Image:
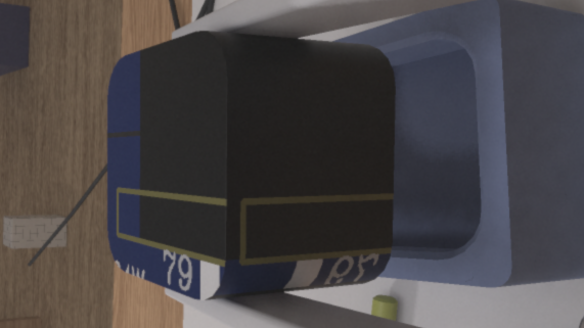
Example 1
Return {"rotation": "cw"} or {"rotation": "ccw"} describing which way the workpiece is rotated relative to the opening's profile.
{"rotation": "cw"}

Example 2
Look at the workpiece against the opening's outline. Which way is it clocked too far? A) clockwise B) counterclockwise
A

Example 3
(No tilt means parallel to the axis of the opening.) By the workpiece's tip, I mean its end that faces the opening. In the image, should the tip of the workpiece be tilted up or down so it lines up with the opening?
down

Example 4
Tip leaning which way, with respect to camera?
Toward the camera.

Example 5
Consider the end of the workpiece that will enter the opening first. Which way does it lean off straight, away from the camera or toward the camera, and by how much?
Toward the camera, 3°

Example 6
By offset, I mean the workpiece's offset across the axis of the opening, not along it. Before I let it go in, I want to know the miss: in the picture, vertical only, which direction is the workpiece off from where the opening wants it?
Down

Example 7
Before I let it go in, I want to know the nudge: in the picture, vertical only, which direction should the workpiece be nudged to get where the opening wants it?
Up

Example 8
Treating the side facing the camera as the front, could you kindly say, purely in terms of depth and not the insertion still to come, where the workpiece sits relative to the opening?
In front of it
